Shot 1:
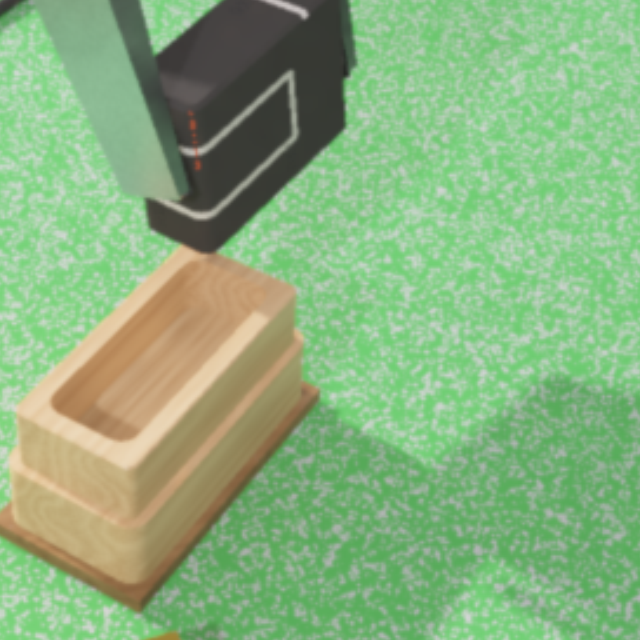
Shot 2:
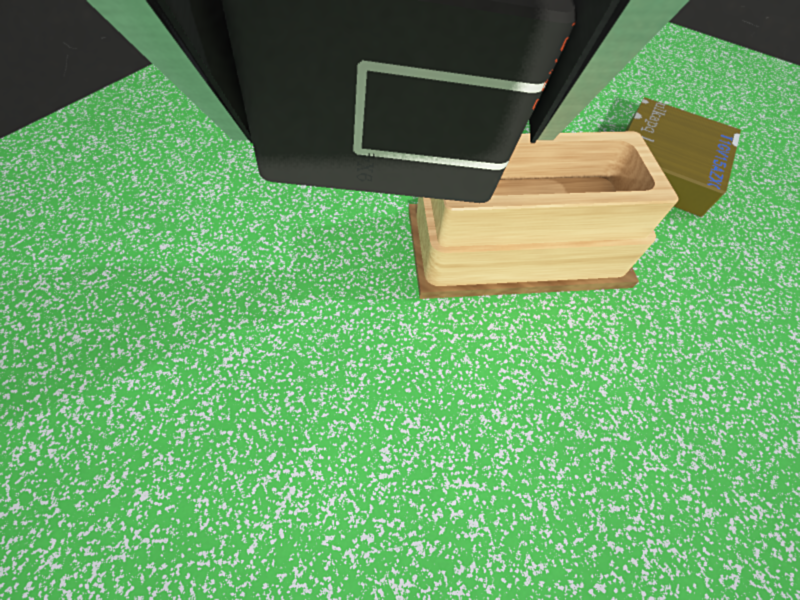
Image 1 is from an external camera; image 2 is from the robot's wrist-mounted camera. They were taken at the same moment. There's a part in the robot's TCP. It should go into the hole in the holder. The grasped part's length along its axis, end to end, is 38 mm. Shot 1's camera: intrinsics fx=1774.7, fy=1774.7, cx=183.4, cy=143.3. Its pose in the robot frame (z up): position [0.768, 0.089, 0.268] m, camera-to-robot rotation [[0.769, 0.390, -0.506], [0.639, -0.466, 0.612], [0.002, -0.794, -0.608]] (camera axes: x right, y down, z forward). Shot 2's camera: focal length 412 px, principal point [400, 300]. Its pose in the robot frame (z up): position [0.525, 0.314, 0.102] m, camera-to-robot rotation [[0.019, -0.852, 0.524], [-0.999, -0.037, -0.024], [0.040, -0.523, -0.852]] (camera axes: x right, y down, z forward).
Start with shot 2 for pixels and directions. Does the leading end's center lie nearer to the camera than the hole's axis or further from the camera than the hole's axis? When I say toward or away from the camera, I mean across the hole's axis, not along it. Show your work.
Shot 2: leading end at [379, 165], hole at [551, 166]
Shot 1: leading end at [249, 176], hole at [161, 345]
Let g be the gap along the axis, d the offset away from shot 2's camera, and s the offset to the right in shot 2
s ≈ -38.9 mm
In shot 2 it looks -10.8 mm out along the axis: 0.8 g + 0.59 d + 0.13 s = -10.8
In shot 1 it looks 34.5 mm out along the axis: 0.72 g - 0.56 d - 0.41 s = 34.5
Solving: g = 8.9 mm, d = -21.7 mm
Answer: Nearer
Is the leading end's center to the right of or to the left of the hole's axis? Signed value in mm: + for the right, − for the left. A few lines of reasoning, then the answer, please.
Leading end at [379, 165], hole at [551, 166]
Gap along the axis ≈ 8.7 mm
Pushed straight in, it lands at [379, 194]
Its miss has a component of 160.0 px to the left
Scale that way ≈ 4.12 px/mm
Offset = 160.0 / 4.12 = 38.8 mm
Answer: -38.8
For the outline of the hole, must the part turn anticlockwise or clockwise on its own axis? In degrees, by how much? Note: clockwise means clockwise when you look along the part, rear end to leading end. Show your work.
Across its leading end, its midline runs from [268, 153] to [484, 176]
Matched to the hole, that would run from [267, 159] to [483, 170]
So it's rolled about 5° clockwise
Answer: 5° anticlockwise
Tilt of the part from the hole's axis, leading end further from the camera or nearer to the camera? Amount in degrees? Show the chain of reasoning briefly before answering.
Leading end at [379, 165]
30 mm back along its center line: [398, 17]
If it were straight, that would be at [379, 10]
The difference has a component of 2.7 px nearer to the camera
At about 3.44 px/mm, that's 2.7 / 3.44 = 0.8 mm
Its rear end leans asin(0.8 / 30) = 2° that way, so its leading end points further from the camera
Answer: 2° further
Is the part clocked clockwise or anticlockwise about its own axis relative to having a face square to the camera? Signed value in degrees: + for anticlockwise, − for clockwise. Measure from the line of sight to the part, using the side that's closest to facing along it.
4
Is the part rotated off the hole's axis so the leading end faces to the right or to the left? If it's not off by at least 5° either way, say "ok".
Left
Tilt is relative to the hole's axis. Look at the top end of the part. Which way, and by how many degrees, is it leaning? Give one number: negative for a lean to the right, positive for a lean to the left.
-6°
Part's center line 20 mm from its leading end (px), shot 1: [242, 100]
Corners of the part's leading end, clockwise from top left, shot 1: [147, 228], [285, 102], [346, 126], [210, 257]
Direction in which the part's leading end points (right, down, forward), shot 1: [0.10, 0.76, 0.64]
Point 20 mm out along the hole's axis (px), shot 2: [584, 91]
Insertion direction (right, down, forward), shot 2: [-0.04, 0.52, 0.85]
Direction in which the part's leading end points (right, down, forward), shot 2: [-0.14, 0.47, 0.87]
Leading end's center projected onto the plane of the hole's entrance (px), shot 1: [248, 208]
